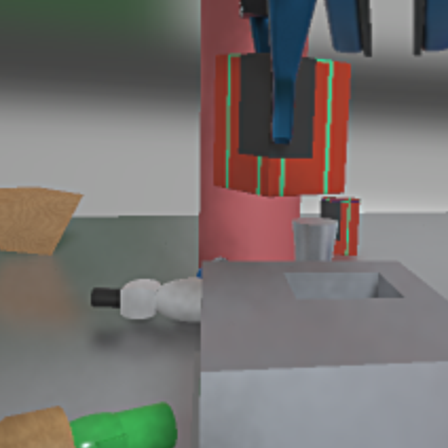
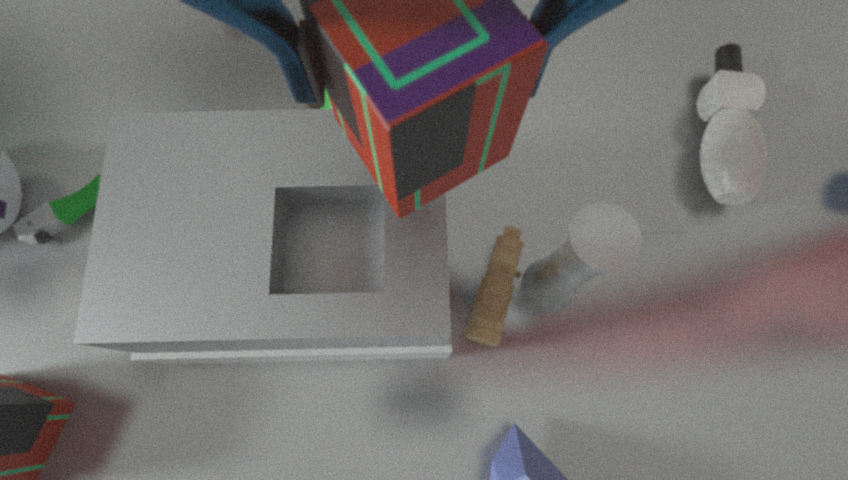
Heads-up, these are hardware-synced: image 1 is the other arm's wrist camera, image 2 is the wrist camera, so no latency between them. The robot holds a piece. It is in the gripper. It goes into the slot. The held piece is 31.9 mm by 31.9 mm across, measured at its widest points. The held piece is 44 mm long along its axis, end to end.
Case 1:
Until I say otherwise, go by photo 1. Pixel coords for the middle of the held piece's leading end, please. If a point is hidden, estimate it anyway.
[279, 189]
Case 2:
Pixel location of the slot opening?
[341, 284]
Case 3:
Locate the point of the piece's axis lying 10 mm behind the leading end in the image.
[280, 160]
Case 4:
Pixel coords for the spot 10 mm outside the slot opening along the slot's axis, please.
[342, 254]
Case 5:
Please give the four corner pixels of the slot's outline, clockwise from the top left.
[283, 272], [378, 272], [405, 297], [296, 299]
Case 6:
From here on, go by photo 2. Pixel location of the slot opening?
[328, 238]
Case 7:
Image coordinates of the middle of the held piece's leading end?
[421, 138]
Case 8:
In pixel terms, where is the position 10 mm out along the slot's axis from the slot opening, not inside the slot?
[322, 227]
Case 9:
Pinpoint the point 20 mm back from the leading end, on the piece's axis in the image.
[421, 94]
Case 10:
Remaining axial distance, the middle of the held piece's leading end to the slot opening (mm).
26.7 mm
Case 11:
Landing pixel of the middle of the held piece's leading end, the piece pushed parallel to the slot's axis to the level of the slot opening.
[421, 180]
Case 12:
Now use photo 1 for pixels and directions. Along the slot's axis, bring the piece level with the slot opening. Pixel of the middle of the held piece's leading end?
[276, 265]
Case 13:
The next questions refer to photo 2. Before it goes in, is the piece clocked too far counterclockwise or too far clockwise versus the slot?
counterclockwise
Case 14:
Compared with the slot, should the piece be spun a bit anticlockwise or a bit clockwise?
clockwise
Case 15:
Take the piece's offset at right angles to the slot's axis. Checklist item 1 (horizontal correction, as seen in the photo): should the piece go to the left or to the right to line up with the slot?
Left
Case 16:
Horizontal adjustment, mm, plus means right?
-31.0 mm
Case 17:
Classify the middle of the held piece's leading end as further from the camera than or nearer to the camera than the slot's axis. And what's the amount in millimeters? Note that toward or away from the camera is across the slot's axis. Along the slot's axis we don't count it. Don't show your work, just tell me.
Further, 11.0 mm
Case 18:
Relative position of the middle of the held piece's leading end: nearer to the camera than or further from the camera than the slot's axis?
Further
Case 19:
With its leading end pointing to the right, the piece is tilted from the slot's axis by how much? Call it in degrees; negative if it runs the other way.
0
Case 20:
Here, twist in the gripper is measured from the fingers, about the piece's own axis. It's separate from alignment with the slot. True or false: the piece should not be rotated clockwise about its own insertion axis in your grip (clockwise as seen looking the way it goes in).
False
